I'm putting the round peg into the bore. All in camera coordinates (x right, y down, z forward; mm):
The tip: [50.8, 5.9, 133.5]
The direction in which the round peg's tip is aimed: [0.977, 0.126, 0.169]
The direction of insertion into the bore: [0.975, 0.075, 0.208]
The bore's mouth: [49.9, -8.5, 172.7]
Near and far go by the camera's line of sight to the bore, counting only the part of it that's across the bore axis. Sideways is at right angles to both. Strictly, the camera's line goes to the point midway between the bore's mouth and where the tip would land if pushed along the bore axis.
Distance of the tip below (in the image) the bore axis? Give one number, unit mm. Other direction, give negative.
12.8
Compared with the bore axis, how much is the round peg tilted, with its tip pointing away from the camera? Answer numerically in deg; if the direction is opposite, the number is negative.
-2.4
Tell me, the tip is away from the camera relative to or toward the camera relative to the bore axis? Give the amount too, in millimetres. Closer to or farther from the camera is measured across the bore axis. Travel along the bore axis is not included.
39.3 mm toward
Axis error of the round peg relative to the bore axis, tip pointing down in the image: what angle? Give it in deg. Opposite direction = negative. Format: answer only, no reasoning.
2.8
